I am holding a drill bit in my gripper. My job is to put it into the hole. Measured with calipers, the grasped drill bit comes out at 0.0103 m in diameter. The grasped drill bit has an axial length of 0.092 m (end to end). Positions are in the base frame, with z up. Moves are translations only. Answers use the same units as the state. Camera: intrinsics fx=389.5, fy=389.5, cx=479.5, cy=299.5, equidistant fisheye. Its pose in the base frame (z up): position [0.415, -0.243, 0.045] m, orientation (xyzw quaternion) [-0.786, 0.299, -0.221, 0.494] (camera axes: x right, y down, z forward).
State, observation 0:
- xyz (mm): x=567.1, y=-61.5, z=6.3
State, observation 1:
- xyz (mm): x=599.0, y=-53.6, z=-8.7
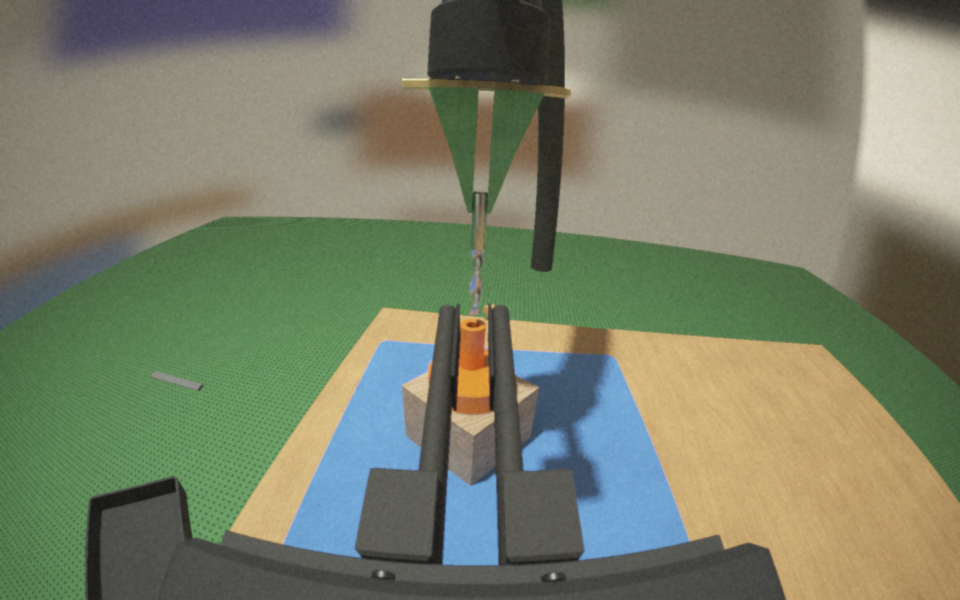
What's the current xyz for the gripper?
x=599.0, y=-53.6, z=-8.7
